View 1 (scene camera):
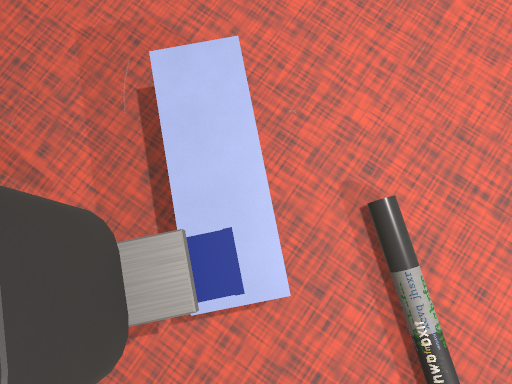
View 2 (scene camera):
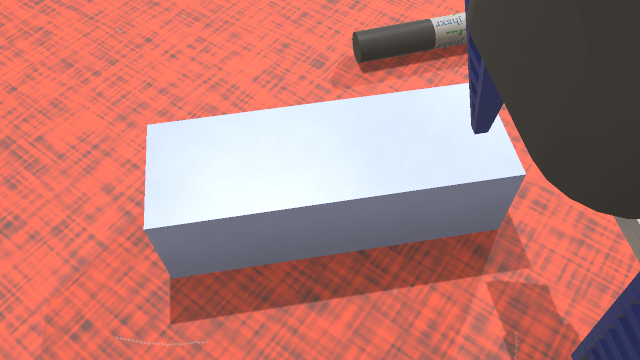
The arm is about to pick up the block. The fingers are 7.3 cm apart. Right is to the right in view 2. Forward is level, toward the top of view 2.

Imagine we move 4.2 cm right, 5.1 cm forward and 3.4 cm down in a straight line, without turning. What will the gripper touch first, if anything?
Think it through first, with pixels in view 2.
Path of the gripper's tip: (523, 229) to (579, 157)
Height above the table: 6.1 cm to 2.8 cm
Nothing is in the way.
Answer: Nothing
